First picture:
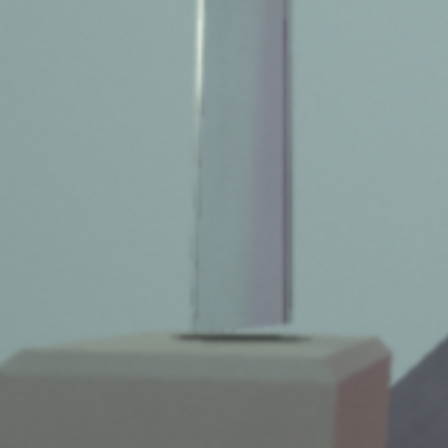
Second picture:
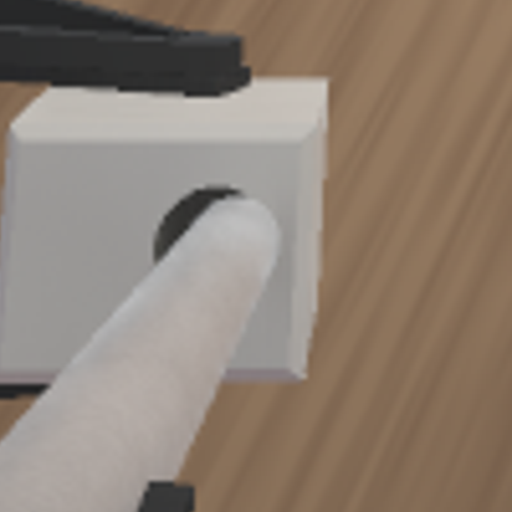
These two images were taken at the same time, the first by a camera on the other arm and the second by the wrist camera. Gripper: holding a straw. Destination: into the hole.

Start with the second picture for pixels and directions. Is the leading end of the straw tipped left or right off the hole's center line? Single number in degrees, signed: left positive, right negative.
0
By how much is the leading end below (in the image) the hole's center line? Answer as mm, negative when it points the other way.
-0.8
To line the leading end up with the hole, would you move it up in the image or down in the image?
down
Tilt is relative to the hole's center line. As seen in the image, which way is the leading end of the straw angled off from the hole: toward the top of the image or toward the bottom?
bottom
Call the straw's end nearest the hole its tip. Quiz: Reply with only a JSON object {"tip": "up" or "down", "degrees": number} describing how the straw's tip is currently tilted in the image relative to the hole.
{"tip": "down", "degrees": 7}
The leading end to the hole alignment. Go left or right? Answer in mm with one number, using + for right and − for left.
-2.5
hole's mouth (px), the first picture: [241, 337]
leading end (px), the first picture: [240, 328]
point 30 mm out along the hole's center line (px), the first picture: [276, 41]
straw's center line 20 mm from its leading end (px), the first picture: [243, 130]
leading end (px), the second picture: [234, 245]
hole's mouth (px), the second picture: [213, 251]
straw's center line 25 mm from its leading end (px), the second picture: [214, 275]
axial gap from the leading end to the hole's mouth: 0.8 mm
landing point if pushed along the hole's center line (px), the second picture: [235, 243]
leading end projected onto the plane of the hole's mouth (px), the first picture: [239, 336]
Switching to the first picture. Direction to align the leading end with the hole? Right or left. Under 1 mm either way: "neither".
neither
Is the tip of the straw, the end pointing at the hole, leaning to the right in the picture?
Yes
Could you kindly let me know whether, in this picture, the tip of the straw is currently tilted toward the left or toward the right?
The tip is tilted toward the right.
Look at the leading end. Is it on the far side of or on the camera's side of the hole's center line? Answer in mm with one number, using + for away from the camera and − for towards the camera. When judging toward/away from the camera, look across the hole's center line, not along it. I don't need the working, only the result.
2.6
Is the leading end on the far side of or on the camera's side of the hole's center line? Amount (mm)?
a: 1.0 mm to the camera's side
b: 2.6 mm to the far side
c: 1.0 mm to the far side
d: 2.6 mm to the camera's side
b
